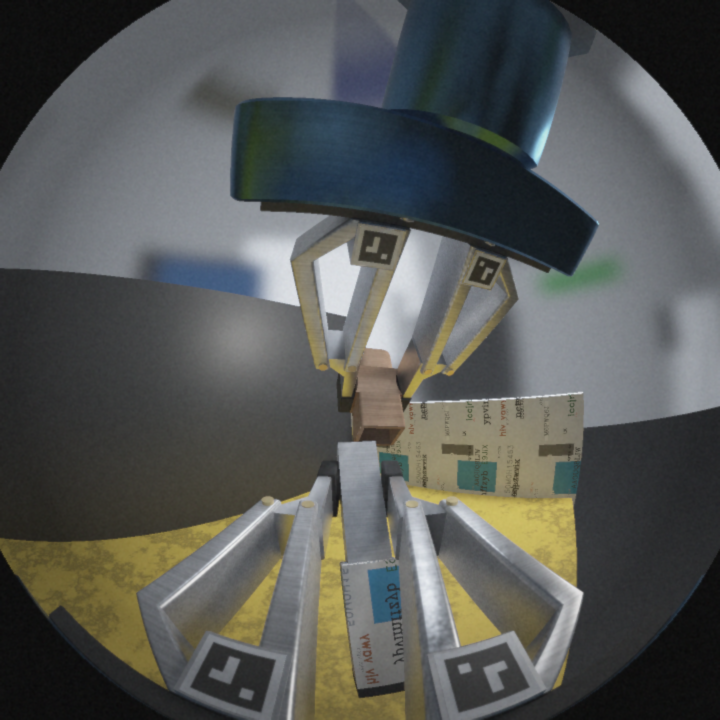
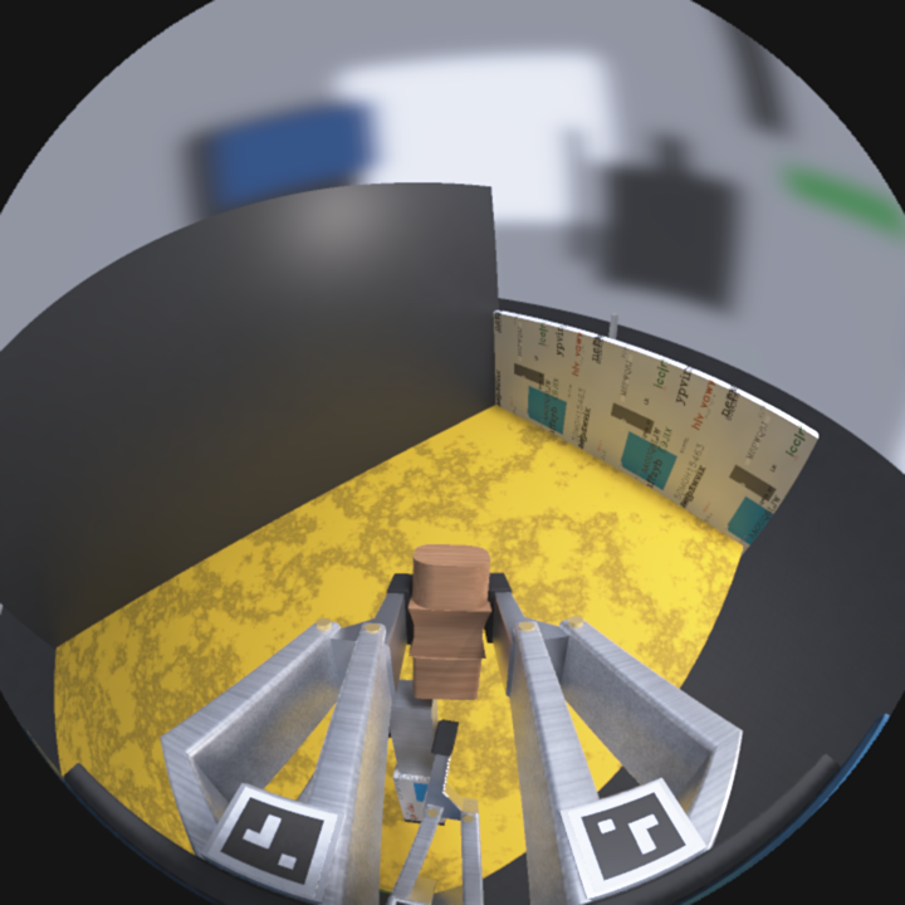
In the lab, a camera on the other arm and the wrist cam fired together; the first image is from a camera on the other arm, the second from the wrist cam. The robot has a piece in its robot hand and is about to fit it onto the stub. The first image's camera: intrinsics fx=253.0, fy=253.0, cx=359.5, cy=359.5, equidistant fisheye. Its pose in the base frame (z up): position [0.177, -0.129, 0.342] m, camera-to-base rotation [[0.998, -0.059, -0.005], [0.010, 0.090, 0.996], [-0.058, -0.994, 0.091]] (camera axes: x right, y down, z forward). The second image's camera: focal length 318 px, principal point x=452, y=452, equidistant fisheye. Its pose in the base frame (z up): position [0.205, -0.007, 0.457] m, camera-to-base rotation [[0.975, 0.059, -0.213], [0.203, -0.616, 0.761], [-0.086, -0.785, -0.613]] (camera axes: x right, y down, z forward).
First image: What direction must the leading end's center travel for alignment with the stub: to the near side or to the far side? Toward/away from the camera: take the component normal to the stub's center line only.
near side
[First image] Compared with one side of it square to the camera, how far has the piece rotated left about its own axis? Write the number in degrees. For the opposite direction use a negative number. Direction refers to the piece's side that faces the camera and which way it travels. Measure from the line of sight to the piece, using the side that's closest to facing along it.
-17
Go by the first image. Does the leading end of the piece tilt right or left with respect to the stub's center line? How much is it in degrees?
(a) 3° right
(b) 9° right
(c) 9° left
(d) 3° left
d
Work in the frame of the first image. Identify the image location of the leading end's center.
x=378, y=436
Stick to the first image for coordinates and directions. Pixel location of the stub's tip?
x=355, y=449
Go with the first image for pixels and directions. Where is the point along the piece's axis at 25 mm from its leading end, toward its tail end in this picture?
x=374, y=401
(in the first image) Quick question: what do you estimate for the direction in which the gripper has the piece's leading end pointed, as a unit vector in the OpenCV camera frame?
[0.05, 0.73, -0.68]
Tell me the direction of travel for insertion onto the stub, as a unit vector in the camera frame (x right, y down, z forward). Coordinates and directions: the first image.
[0.10, 0.73, -0.67]
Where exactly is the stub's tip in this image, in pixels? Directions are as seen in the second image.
x=412, y=693
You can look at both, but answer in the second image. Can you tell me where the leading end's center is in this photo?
x=445, y=680
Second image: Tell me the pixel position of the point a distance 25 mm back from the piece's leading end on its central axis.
x=447, y=636
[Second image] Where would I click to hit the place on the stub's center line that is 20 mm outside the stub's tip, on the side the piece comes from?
x=409, y=662
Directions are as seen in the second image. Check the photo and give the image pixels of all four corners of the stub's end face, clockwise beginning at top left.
x=395, y=678, x=436, y=682, x=431, y=710, x=385, y=705
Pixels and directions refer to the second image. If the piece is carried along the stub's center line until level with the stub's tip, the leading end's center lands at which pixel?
x=445, y=692
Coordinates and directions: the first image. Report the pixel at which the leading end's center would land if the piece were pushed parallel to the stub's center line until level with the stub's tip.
x=380, y=449
